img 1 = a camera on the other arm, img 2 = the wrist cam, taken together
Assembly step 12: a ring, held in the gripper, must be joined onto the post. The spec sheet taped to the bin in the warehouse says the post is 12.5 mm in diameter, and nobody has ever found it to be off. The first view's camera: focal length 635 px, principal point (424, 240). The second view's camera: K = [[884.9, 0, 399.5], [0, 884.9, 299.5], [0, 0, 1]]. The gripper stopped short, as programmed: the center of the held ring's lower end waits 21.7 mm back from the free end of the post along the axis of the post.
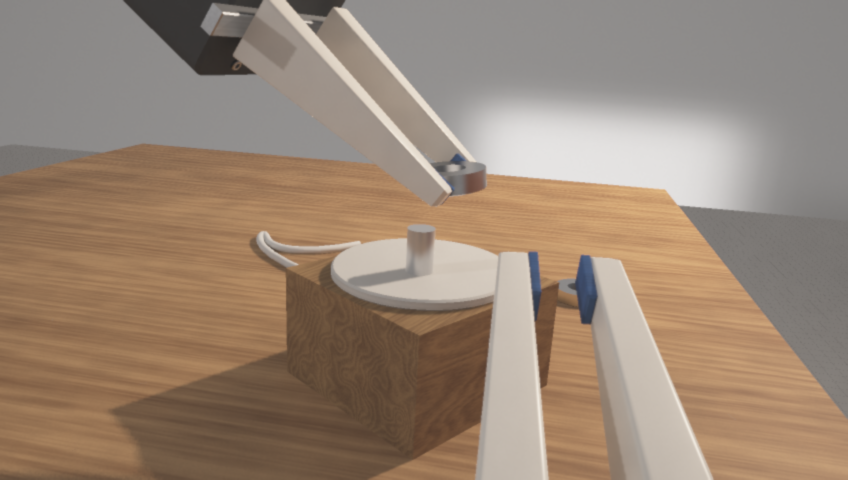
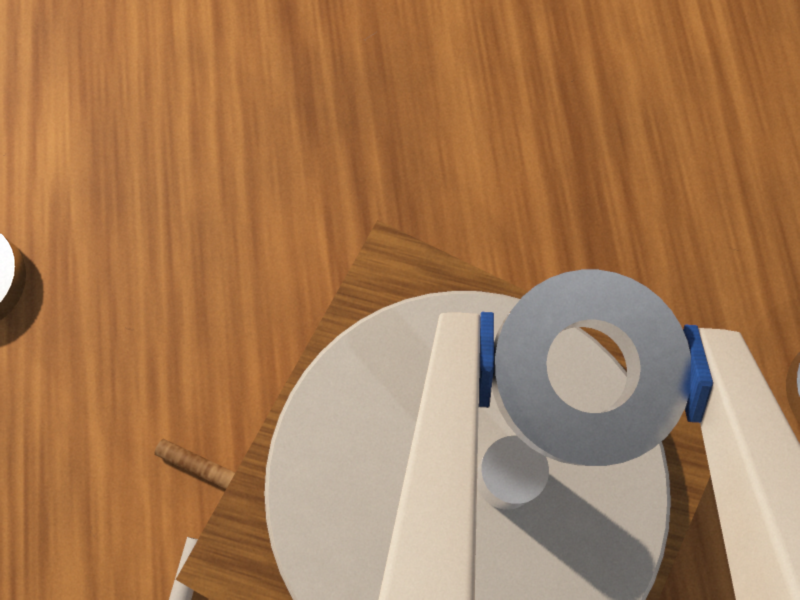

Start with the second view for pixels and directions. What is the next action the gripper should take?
Swing the ring's top 2 deg left and 6 deg toward the top of the picture, pivoting on its bottom. Move the ring 9.6 mm left and 13.9 mm toward the bottom of the picture. Then slide it straight on.

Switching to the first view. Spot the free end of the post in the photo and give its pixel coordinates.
(421, 228)

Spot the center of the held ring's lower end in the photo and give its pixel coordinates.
(449, 187)

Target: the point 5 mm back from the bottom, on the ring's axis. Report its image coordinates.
(448, 175)

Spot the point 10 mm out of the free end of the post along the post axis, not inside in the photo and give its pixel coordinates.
(422, 206)

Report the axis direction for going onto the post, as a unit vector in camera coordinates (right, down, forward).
[-0.05, 0.95, 0.30]

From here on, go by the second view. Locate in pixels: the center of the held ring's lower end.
(582, 370)

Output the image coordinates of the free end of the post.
(515, 469)

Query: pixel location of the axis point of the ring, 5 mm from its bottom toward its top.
(589, 367)

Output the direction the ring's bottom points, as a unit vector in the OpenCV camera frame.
[-0.01, 0.17, 0.98]

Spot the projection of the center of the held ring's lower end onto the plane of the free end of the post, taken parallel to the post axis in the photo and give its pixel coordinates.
(563, 394)

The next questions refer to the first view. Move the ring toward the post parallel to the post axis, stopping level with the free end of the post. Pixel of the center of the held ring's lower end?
(445, 238)

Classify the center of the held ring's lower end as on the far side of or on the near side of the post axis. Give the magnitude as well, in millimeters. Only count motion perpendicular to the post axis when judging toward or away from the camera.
13.2 mm to the near side

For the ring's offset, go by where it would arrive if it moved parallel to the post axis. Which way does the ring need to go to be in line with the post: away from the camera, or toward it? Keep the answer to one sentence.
It needs to go away from the camera.
